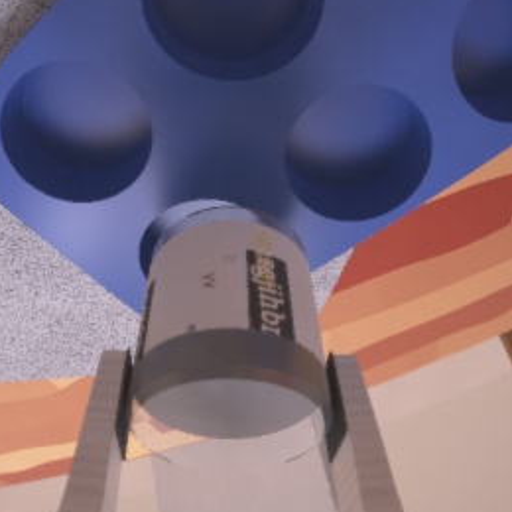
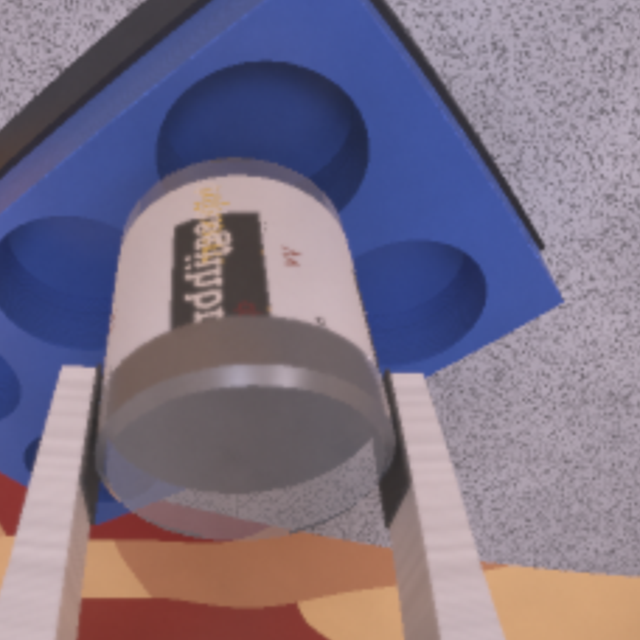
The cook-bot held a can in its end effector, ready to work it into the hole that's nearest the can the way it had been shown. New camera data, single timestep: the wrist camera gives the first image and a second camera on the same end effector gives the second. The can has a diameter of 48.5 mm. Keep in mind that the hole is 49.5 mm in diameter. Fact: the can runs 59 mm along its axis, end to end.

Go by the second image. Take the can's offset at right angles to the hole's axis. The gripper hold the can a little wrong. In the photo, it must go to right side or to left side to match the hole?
Right side

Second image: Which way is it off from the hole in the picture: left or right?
Left

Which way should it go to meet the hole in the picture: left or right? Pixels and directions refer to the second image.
Right

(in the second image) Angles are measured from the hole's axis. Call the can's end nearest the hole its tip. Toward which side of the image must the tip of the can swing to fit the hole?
Right

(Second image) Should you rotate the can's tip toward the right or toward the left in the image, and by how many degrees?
Toward the right, 2°

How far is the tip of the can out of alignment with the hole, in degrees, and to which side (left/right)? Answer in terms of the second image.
2 degrees, left

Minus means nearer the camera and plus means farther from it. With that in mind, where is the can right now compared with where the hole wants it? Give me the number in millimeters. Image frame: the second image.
+11.1 mm

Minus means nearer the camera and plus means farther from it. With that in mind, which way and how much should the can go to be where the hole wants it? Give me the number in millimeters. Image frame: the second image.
-11.1 mm

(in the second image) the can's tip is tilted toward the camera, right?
no

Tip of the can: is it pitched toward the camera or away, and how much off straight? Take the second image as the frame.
Away, 2°
